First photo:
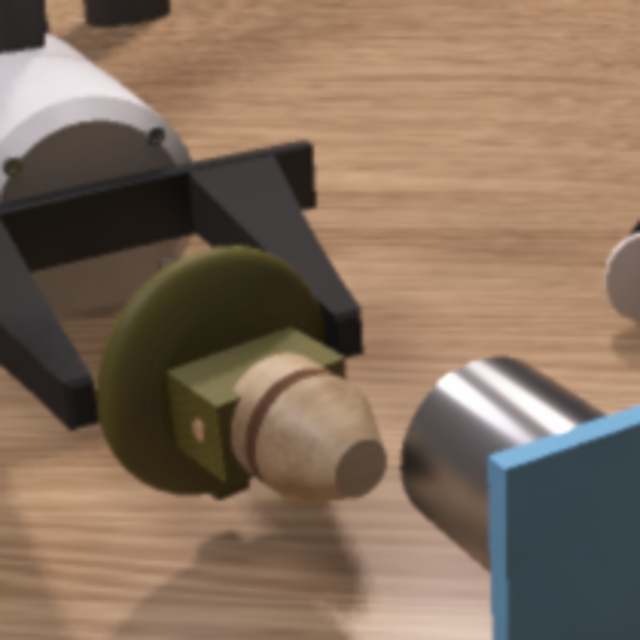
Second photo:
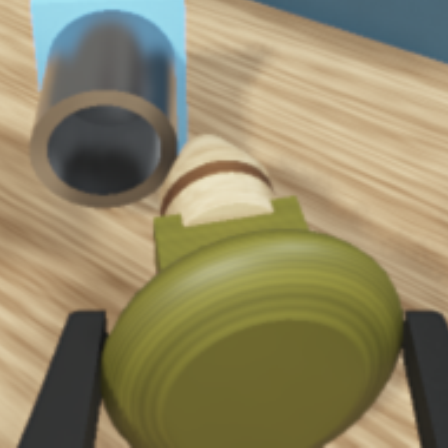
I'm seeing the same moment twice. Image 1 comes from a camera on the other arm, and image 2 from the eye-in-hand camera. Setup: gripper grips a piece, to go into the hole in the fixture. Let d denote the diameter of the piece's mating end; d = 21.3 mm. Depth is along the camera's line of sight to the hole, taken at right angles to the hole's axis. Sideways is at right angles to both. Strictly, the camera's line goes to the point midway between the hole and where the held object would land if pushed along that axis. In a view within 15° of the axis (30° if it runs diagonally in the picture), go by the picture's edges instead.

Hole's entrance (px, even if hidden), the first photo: [480, 442]
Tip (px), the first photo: [361, 469]
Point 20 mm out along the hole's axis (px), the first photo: [417, 395]
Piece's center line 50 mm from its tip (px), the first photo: [200, 364]
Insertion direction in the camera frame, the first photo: [0.59, 0.46, -0.66]
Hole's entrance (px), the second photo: [104, 151]
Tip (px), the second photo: [204, 155]
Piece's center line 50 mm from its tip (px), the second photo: [264, 389]
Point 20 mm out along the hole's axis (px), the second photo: [97, 228]
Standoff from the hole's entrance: 3 mm
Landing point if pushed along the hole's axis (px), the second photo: [203, 144]
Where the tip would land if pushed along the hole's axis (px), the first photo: [370, 477]

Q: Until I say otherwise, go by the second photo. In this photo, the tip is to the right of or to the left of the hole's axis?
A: Right

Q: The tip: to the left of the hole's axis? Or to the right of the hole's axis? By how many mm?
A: Right, 20 mm

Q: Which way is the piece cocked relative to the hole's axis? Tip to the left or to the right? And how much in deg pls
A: Left, 7°

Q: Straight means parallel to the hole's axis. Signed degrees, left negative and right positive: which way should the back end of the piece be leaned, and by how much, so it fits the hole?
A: -7°
